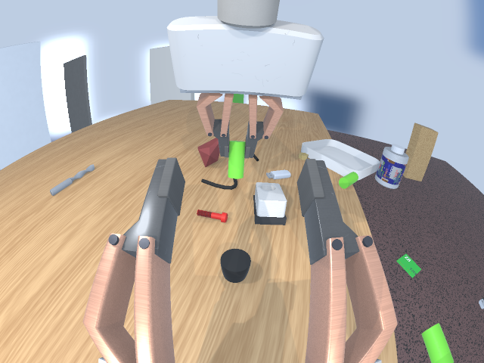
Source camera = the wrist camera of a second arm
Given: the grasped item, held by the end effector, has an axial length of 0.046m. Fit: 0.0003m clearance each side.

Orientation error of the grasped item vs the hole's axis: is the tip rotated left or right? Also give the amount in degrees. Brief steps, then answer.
Tip at [235, 176]
30 mm back along its center line: [236, 154]
If it were straight, that would be at [236, 154]
The difference has a component of 0.2 px left
At about 0.78 px/mm, that's 0.2 / 0.78 = 0.3 mm
Its rear end leans asin(0.3 / 30) = 1° that way, so its tip points right
Final answer: right, 1°
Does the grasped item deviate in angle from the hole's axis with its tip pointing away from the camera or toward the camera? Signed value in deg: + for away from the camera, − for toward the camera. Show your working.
If it were straight, the grasped item would be seen about 71° from end-on
It's seen about 76° from end-on
Its rear end leans 76 - 71 = 5° away from the camera, so its tip points toward the camera
Final answer: -5
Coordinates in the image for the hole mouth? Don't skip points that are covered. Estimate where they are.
[268, 187]
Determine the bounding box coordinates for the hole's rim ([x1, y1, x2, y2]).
[260, 184, 275, 190]
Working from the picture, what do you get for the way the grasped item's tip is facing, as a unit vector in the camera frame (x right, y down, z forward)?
[-0.06, 0.96, 0.26]
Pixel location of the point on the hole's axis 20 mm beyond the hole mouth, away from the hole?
[269, 173]
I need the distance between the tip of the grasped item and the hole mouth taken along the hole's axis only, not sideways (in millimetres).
14.6 mm
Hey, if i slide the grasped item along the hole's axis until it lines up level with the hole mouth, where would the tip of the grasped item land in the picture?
[235, 187]
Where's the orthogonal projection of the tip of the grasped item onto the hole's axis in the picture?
[269, 177]
